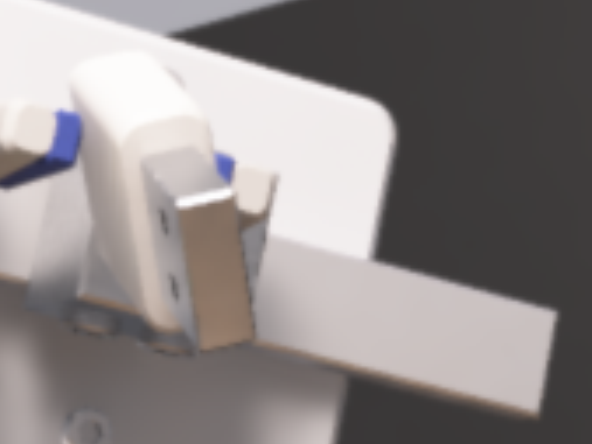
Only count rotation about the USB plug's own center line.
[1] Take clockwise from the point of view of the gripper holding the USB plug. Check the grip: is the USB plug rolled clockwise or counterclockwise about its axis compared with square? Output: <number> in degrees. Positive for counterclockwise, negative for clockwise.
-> -29
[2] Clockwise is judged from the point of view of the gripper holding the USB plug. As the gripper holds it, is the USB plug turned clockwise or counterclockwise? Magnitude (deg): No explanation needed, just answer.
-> Clockwise, 29 deg
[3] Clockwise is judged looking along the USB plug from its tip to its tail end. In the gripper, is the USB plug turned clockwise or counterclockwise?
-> Counterclockwise
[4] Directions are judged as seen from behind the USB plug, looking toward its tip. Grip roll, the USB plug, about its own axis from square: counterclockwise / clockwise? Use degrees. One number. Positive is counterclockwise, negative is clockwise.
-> -29
